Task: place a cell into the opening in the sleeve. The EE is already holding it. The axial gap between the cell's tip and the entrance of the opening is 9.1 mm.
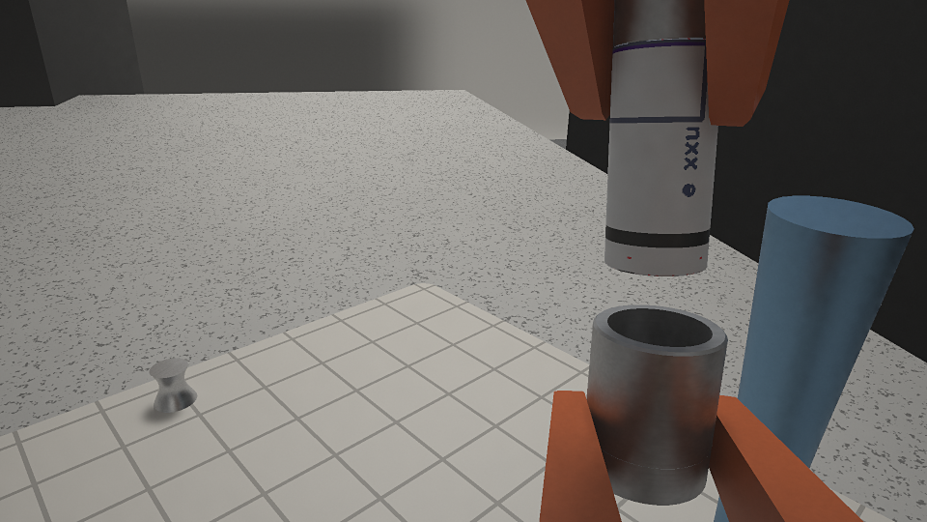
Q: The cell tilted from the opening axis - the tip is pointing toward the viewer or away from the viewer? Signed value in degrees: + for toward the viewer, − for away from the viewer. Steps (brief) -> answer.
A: Tip at (654, 265)
30 mm back along its center line: (667, 49)
If it were straight, that would be at (678, 48)
The difference has a component of 0.7 px away from the viewer
At about 0.5 px/mm, that's 0.7 / 0.5 = 1.4 mm
Its tail end leans asin(1.4 / 30) = 3° that way, so its tip points toward the viewer
=> 3

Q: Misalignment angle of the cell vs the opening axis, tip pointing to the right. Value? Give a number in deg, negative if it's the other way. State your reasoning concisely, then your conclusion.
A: Tip at (654, 265)
30 mm back along its center line: (667, 49)
If it were straight, that would be at (678, 48)
The difference has a component of 11.4 px to the left
At about 7.86 px/mm, that's 11.4 / 7.86 = 1.5 mm
Its tail end leans asin(1.5 / 30) = 3° that way, so its tip points to the right
=> 3

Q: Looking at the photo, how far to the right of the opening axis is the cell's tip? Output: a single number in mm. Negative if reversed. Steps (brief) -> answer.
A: Tip at (654, 265), opening at (658, 326)
Gap along the axis ≈ 9.1 mm
Pushed straight in, it lands at (647, 323)
Its miss has a component of 11.0 px to the left
Scale that way ≈ 7.02 px/mm
Offset = 11.0 / 7.02 = 1.6 mm
=> -1.6
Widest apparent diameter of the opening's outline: 106 px
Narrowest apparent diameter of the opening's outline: 36 px
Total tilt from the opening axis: 4°
